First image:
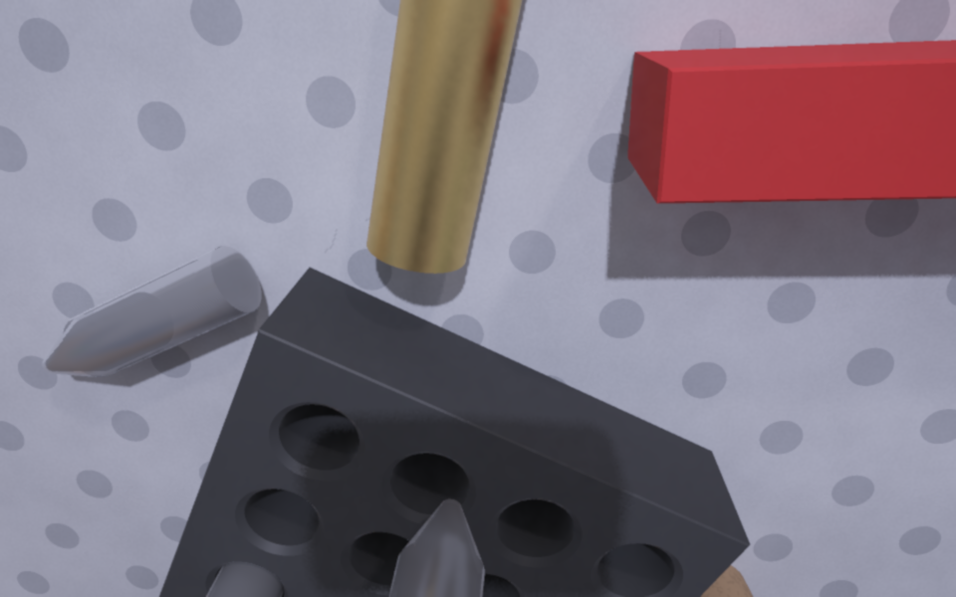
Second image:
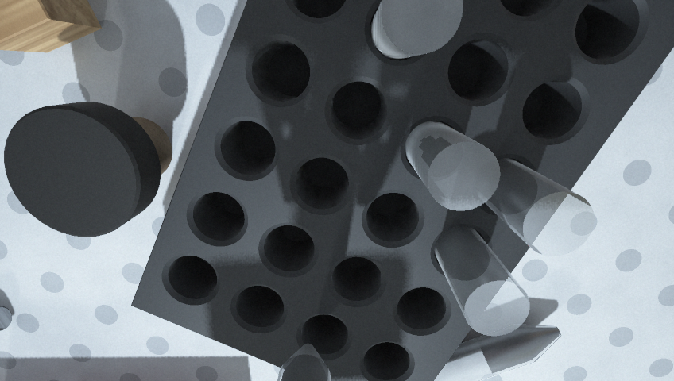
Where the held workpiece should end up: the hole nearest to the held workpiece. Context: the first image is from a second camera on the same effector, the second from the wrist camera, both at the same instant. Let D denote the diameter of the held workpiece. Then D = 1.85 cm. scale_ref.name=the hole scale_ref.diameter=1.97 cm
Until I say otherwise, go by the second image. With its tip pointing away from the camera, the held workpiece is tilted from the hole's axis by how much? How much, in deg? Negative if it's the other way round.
5
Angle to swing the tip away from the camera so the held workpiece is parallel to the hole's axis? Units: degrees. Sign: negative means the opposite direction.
-5
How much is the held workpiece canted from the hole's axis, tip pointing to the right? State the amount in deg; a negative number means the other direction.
-1
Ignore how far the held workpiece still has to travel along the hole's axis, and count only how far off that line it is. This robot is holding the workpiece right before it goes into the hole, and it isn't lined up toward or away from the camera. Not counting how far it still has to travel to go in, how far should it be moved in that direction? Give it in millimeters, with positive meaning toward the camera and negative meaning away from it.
+1.4 mm
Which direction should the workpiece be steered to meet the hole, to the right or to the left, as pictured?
It should be steered to the right.
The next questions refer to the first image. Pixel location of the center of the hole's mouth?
(428, 489)
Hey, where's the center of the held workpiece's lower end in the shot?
(451, 506)
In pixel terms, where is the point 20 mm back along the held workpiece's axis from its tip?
(438, 582)
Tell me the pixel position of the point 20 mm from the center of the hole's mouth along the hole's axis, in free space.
(415, 555)
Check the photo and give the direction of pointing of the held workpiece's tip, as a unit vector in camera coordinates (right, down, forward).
[0.09, -0.51, 0.86]
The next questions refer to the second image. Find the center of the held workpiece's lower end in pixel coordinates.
(308, 348)
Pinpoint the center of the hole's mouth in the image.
(324, 337)
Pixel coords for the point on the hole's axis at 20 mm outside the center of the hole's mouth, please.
(321, 374)
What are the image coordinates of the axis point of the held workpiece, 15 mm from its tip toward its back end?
(305, 374)
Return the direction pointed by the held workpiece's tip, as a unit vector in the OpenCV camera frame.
[0.00, -0.21, 0.98]
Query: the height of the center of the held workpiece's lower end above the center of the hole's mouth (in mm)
5.9 mm
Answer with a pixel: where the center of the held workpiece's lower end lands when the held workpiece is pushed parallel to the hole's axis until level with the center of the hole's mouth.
(309, 338)
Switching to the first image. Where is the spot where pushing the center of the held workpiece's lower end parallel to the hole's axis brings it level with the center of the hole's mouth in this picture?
(453, 488)
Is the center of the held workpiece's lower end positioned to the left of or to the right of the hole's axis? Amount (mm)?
Right, 5.9 mm
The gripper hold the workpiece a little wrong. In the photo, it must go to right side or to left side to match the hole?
Left side
